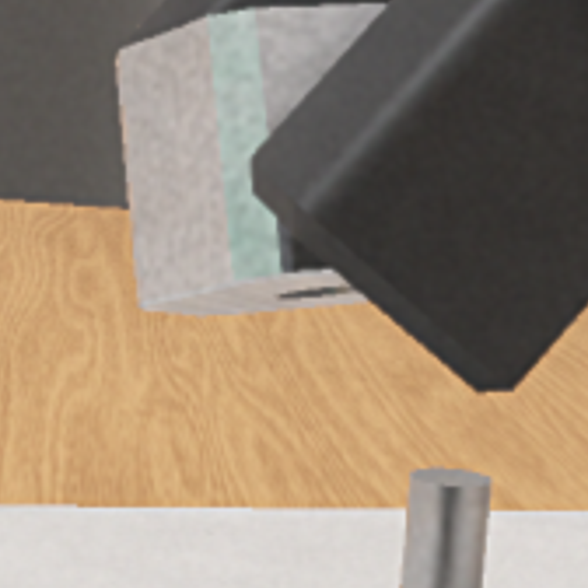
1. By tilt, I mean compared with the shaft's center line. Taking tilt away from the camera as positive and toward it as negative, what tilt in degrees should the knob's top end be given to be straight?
-12°
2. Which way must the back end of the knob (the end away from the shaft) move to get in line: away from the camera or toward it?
Toward it
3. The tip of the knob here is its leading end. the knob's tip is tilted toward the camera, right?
yes
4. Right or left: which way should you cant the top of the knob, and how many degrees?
Right, 11 degrees
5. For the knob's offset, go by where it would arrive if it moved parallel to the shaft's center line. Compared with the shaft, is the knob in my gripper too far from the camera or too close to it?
It's too close to the camera.
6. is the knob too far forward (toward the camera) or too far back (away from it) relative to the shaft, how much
too far forward, 11 mm
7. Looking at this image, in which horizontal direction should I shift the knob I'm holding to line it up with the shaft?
To the right.
